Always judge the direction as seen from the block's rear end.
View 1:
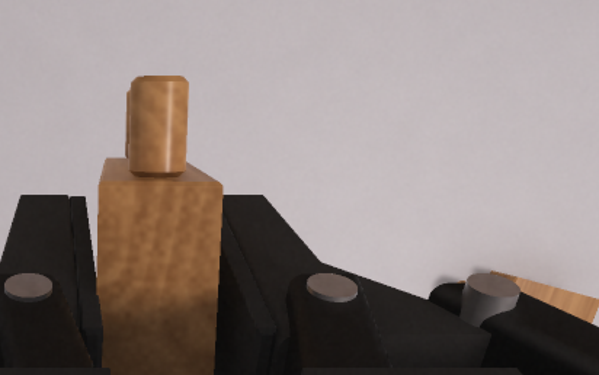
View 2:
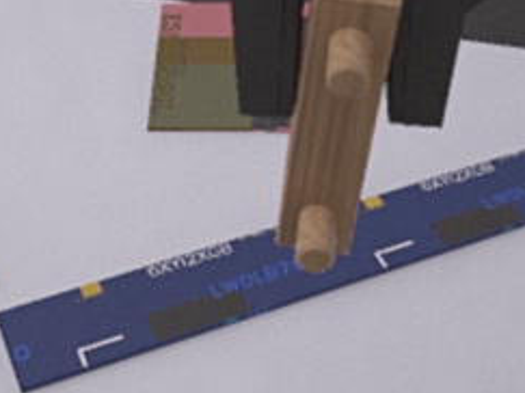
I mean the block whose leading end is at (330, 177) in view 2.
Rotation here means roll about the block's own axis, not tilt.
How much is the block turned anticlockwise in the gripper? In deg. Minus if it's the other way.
5.8

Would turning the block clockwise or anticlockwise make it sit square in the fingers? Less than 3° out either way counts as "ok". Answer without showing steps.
clockwise
